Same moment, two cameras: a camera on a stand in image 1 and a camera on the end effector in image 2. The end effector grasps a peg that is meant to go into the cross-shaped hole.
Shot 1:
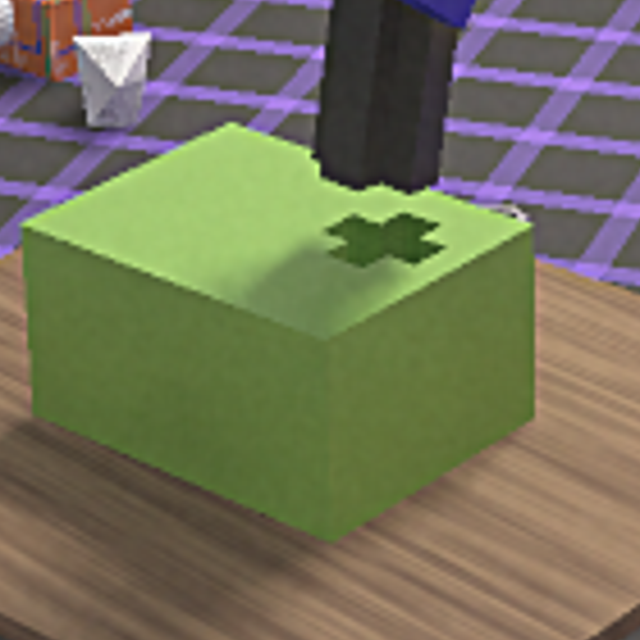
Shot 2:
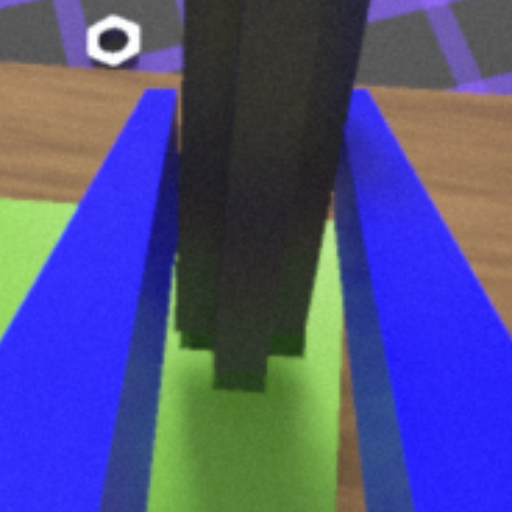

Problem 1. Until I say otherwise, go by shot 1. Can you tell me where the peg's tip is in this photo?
(374, 172)
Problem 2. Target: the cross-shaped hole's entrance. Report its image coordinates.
(383, 239)
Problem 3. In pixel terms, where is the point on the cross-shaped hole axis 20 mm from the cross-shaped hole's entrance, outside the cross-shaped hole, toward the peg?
(380, 115)
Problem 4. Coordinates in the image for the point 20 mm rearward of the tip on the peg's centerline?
(391, 42)
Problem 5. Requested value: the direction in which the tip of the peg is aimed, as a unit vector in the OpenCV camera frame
[-0.11, 0.96, 0.27]
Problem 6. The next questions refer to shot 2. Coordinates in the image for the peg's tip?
(239, 310)
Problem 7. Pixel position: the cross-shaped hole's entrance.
(243, 327)
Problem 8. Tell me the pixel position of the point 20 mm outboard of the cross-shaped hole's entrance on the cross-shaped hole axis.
(242, 277)
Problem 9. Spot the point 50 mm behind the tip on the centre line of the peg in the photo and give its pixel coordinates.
(265, 79)
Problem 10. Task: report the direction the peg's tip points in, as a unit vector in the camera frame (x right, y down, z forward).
[-0.06, 0.69, 0.73]
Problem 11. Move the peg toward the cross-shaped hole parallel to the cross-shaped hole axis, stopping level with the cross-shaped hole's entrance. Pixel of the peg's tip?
(240, 336)
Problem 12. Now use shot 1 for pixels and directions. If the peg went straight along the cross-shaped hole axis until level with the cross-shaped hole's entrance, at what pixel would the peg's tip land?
(375, 242)
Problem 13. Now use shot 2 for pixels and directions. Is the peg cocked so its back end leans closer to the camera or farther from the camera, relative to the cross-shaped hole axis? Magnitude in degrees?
farther, 9°
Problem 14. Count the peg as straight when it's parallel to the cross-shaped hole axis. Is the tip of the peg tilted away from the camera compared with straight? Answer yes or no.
no
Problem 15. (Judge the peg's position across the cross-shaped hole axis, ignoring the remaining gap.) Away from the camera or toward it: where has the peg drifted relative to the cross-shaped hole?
Toward it
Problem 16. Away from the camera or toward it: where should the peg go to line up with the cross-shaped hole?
Away from it
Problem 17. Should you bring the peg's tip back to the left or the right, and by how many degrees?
The right, 4°
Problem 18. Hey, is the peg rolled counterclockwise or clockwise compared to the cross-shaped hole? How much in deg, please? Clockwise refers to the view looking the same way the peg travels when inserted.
counterclockwise, 4°
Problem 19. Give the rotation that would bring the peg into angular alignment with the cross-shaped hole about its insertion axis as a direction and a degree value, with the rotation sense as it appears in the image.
clockwise 4 deg
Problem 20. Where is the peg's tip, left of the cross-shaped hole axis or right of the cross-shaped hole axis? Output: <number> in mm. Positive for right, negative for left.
-0.5
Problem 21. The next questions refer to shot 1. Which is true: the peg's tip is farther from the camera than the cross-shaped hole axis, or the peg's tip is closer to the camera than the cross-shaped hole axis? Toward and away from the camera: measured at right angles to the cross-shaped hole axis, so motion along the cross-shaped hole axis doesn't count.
closer
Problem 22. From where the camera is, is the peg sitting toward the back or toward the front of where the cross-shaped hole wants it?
front
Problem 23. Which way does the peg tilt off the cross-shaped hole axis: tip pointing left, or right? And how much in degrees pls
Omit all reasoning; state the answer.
left, 8°
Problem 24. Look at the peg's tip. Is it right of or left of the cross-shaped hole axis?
left
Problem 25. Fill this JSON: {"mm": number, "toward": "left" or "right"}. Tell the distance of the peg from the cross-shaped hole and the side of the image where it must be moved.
{"mm": 1.1, "toward": "right"}
